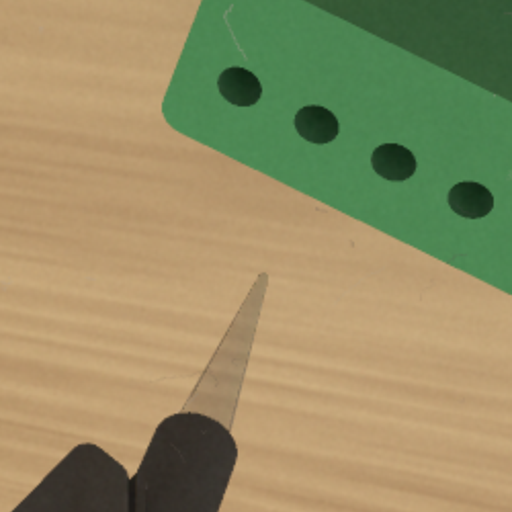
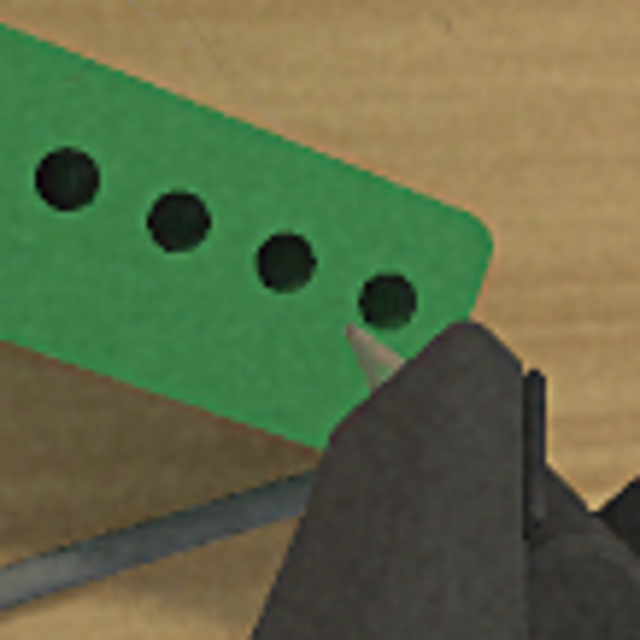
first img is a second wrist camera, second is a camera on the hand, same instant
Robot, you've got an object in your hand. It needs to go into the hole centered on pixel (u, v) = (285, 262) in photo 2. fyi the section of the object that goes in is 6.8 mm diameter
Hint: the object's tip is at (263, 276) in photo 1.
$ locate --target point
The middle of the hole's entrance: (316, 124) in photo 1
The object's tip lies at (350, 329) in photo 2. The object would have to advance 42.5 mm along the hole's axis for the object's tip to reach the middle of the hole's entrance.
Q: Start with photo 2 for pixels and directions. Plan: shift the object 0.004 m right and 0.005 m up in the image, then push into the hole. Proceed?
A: Not yet. Swing the object's rear end 5° right and 10° up in the image, pivoting on its tip. Then make that move, and push it straight in.
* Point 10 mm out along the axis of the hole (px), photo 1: (299, 161)
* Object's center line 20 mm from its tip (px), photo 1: (230, 360)
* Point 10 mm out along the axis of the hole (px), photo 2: (307, 265)
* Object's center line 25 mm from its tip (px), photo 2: (406, 398)
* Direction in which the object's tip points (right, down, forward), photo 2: [-0.30, -0.17, 0.94]
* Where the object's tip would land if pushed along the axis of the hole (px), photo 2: (250, 308)
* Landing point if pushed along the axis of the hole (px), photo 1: (343, 100)
